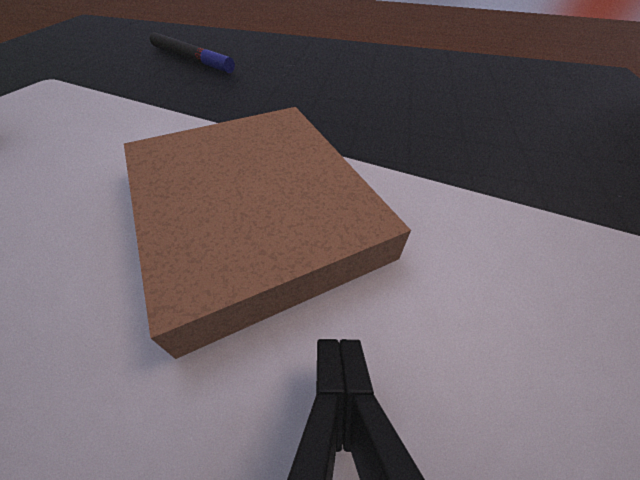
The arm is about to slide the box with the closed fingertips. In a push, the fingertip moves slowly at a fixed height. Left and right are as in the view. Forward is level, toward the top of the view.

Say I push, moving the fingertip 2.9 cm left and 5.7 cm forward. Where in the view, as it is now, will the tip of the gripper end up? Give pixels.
[279, 252]

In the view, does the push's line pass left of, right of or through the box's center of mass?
Through it

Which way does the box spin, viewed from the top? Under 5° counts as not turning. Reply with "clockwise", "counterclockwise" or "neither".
neither

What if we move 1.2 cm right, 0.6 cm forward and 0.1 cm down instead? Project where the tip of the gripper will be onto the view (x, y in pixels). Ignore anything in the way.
[365, 350]
